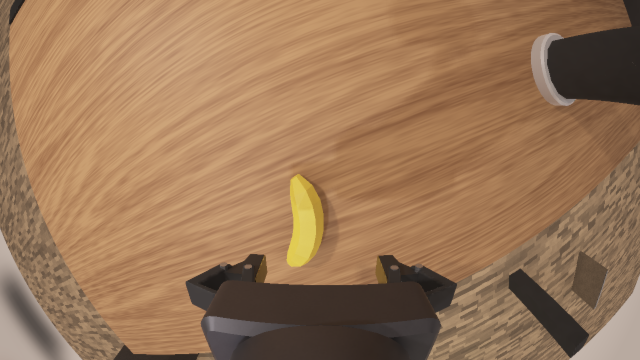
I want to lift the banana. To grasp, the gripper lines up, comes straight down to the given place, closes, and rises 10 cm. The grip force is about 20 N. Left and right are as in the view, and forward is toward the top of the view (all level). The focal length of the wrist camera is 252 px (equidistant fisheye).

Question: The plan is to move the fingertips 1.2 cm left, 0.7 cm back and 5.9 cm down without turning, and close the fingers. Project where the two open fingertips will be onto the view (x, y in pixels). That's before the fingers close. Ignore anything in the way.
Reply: (267, 232) and (348, 234)

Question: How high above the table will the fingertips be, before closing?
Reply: 3.0 cm

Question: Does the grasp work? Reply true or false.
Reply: false

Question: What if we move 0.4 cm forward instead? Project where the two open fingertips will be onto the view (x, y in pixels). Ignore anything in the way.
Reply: (265, 257) and (376, 258)

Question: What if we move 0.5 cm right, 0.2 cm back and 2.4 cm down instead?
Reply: (279, 248) and (375, 248)
